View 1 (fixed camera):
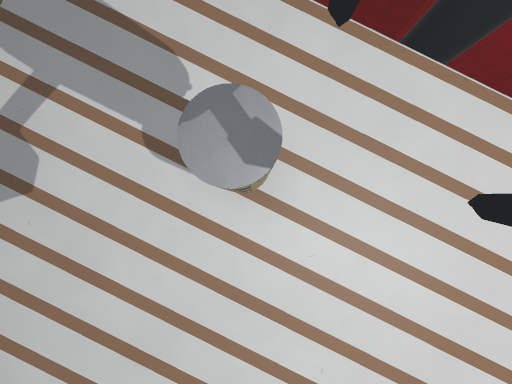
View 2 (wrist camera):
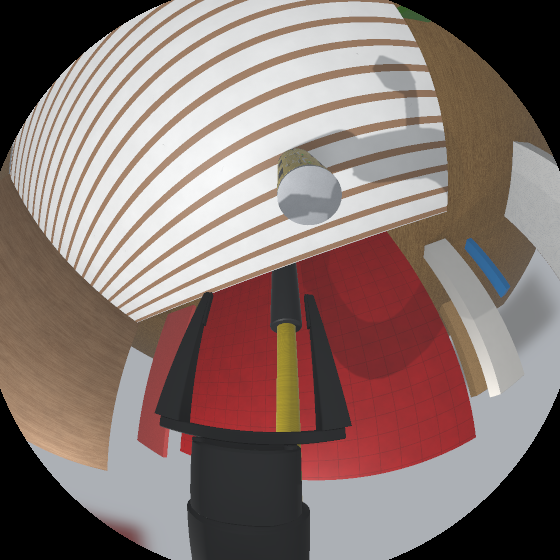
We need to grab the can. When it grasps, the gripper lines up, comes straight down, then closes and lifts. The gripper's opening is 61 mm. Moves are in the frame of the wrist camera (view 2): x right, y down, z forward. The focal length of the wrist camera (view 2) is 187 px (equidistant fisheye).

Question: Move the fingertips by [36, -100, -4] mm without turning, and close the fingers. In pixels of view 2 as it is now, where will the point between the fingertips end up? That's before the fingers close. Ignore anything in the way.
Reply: [308, 159]

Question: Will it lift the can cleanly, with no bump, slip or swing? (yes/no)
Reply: no
